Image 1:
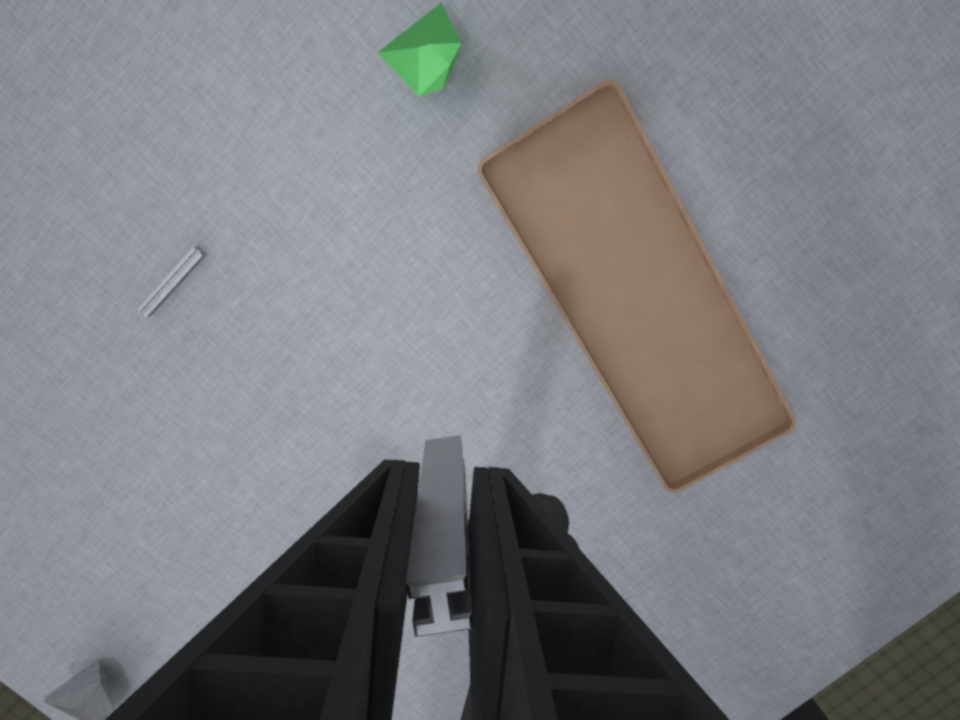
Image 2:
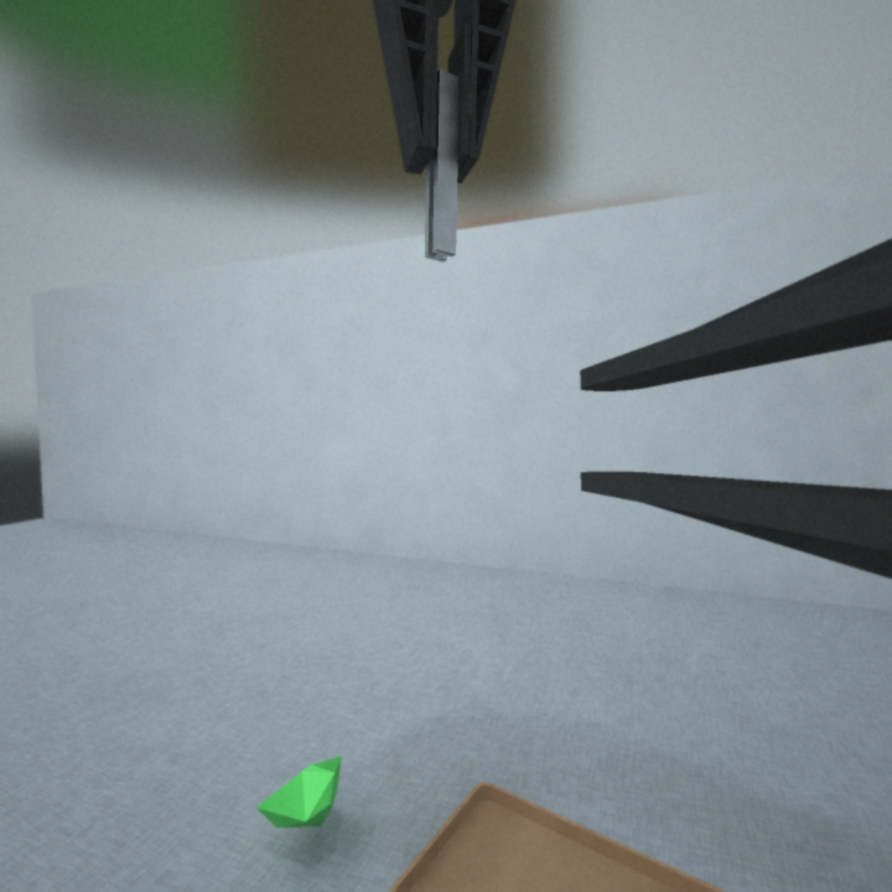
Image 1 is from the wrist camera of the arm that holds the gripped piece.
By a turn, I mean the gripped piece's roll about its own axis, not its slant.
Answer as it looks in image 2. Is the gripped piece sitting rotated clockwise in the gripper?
yes
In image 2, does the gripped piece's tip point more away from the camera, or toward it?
toward
